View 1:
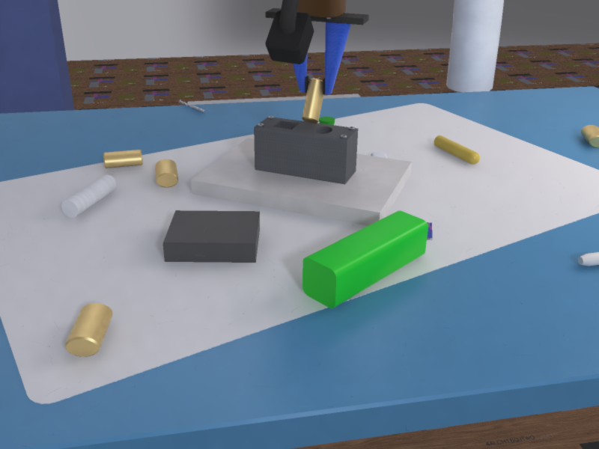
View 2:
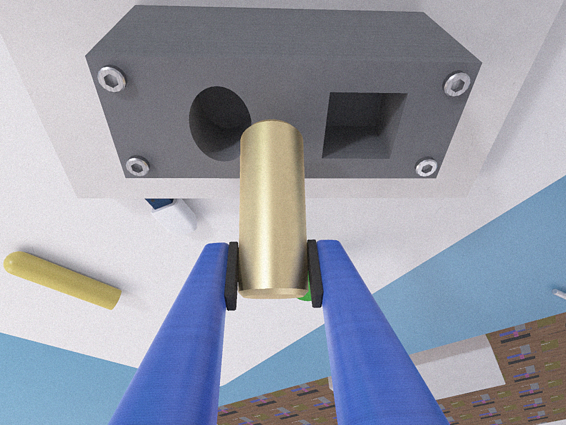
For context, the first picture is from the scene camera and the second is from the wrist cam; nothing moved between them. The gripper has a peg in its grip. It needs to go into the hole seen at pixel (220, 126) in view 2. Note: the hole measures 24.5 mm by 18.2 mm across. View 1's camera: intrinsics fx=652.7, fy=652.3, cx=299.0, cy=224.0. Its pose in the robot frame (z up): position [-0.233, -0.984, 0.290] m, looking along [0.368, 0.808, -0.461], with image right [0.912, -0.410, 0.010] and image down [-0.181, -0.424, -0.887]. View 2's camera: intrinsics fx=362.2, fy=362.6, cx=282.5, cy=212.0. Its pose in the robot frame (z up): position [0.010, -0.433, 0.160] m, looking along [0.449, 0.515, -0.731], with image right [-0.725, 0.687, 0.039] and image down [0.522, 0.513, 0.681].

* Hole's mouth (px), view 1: [323, 130]
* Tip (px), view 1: [309, 121]
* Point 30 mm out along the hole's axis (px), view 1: [324, 102]
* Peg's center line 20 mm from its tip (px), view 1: [313, 102]
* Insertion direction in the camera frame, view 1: [-0.01, 0.89, 0.46]
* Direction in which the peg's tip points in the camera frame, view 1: [-0.19, 0.98, -0.03]
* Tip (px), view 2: [271, 139]
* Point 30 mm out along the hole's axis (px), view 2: [209, 192]
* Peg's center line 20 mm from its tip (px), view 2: [272, 208]
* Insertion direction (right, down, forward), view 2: [-0.04, -0.68, 0.73]
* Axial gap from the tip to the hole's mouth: 7.9 mm
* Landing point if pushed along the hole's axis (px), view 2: [271, 124]
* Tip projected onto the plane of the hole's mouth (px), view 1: [309, 128]
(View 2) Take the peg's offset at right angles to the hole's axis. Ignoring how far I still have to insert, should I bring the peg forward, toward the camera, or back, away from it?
I should bring it back.
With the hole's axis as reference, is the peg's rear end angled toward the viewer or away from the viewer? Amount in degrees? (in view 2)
30.7 degrees away
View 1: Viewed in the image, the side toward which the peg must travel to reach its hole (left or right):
Right
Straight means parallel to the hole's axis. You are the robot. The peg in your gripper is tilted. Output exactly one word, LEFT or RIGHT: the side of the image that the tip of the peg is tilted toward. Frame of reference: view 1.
LEFT
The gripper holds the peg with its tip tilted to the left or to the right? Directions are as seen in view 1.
The tip is tilted to the left.
